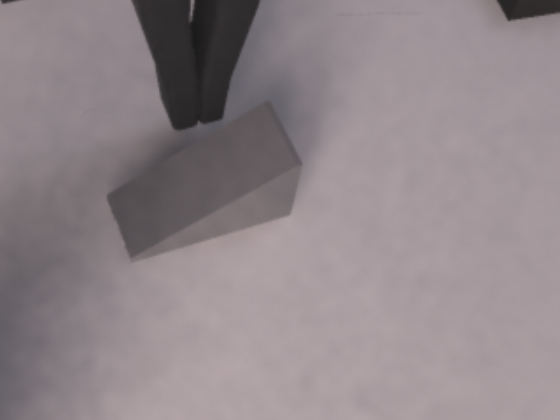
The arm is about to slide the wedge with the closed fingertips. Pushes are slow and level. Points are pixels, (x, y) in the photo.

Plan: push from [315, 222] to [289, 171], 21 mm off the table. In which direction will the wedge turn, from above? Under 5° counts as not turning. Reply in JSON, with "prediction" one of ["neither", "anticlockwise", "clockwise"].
{"prediction": "anticlockwise"}
